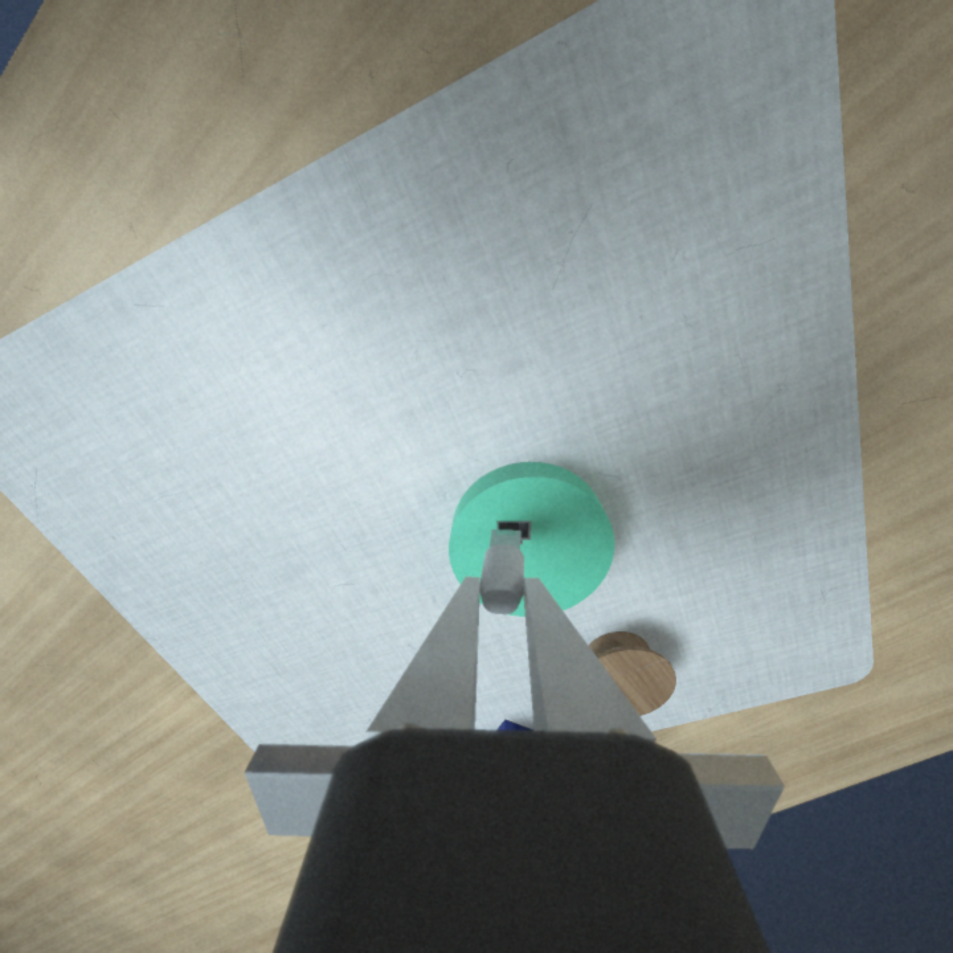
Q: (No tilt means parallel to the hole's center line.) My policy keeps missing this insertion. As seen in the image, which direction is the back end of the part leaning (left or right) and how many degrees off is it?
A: Left, 4 degrees
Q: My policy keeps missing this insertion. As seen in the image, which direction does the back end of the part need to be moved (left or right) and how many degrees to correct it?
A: Right, 4 degrees
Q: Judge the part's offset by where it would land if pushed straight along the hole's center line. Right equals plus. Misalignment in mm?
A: -3 mm
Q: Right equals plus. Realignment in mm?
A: 3 mm
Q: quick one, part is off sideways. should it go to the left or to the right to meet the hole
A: to the right
